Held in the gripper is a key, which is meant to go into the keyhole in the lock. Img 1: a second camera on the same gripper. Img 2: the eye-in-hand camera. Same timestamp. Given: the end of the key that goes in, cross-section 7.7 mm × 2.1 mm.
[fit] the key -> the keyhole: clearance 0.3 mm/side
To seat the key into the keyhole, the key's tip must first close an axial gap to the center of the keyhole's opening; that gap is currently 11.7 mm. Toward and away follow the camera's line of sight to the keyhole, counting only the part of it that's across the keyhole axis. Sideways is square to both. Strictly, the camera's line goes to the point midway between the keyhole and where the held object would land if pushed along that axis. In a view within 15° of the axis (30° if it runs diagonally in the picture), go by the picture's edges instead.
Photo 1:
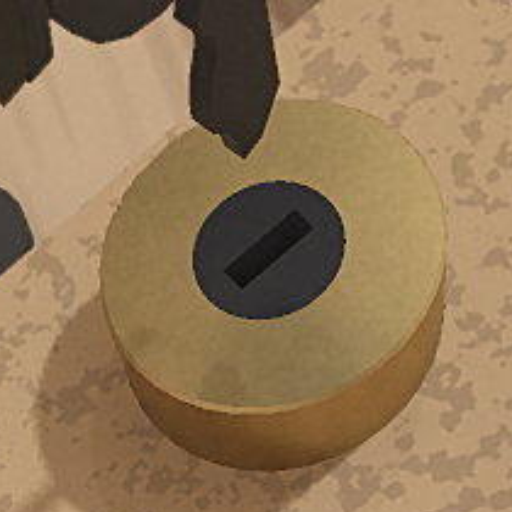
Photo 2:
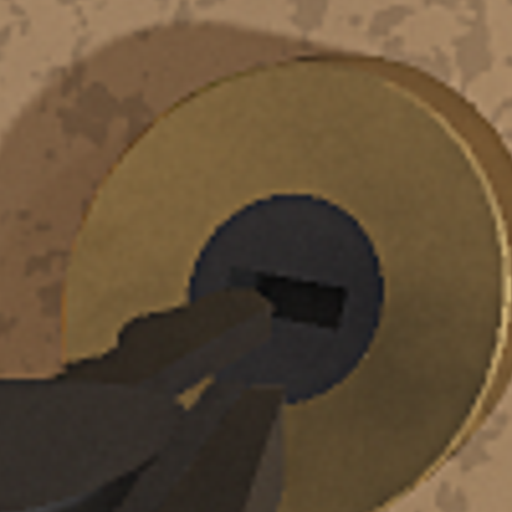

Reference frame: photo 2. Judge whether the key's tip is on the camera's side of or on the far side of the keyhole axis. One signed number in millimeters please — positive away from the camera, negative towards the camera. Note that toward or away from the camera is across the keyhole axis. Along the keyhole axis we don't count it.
-1
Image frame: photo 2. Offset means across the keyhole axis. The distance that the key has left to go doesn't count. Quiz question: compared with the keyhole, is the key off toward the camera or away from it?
Toward it
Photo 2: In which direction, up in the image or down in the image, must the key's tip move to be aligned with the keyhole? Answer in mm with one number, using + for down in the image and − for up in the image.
1
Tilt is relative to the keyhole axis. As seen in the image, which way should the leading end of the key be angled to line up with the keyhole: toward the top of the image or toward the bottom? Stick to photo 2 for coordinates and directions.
bottom
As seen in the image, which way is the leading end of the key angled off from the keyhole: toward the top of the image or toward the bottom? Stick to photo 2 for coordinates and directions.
top
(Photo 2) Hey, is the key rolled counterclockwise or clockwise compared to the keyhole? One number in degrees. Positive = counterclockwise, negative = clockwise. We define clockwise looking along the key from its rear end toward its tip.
10
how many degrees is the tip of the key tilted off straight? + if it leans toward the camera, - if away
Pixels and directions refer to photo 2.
+11°
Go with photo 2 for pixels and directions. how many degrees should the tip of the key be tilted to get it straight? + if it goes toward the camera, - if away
-11°
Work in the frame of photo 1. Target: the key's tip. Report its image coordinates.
(243, 140)
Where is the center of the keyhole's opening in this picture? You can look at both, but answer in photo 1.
(268, 249)
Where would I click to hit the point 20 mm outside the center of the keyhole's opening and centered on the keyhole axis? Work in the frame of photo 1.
(239, 63)
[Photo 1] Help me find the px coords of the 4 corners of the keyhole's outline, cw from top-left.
(222, 271), (294, 209), (314, 228), (241, 290)
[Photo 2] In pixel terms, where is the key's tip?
(237, 306)
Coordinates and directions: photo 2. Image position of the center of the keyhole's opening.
(285, 298)
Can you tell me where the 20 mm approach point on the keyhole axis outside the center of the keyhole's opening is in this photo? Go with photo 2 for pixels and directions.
(190, 347)
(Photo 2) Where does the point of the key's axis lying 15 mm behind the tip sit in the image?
(119, 374)
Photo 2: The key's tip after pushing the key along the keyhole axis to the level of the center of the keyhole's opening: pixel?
(289, 280)
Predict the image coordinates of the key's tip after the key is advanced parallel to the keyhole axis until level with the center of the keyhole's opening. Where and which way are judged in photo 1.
(260, 241)
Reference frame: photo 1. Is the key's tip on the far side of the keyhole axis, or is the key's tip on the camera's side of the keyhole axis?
Far side
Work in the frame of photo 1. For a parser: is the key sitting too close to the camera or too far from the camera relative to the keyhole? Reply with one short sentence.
It is too far from the camera.
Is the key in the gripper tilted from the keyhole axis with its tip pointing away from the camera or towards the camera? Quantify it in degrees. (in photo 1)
11 deg away
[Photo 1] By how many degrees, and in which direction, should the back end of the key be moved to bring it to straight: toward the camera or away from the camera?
11°, away from the camera
